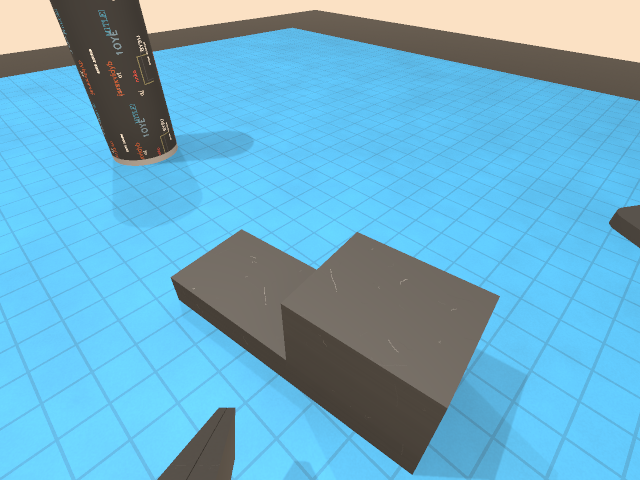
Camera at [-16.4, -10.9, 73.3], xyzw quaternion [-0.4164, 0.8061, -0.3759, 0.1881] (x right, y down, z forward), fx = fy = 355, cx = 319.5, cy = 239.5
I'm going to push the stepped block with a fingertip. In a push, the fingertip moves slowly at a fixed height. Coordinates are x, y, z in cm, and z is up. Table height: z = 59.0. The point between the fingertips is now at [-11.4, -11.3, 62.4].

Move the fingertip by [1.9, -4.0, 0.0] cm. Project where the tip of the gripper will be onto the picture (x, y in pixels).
[304, 321]

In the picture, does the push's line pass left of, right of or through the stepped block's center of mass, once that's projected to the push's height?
Left of it

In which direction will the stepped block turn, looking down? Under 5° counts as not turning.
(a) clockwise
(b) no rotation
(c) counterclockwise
a

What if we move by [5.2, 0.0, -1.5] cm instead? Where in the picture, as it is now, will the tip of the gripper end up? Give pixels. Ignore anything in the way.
[180, 336]

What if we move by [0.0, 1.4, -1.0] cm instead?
[190, 473]
